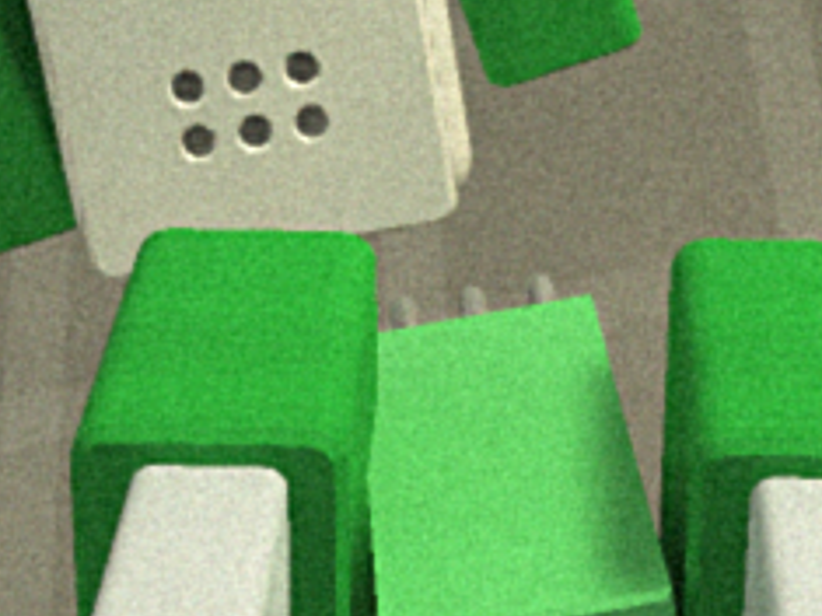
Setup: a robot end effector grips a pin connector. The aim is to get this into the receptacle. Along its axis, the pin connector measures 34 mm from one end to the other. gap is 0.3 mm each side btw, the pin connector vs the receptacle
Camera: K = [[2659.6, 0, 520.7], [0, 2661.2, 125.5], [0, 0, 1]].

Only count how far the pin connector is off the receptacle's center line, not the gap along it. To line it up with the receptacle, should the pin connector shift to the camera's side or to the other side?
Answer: the camera's side

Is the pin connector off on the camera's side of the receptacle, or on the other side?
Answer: the other side

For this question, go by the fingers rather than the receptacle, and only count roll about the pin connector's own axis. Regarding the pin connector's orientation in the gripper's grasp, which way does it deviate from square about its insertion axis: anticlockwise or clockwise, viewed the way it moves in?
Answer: Anticlockwise

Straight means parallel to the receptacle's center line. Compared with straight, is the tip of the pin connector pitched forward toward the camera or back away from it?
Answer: The tip is pitched forward toward the camera.

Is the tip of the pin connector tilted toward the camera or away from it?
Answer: toward

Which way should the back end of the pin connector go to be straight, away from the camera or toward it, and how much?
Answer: Toward the camera, 3 degrees.

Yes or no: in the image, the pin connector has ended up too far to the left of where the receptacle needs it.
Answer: No

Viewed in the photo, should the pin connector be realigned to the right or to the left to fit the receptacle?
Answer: Left
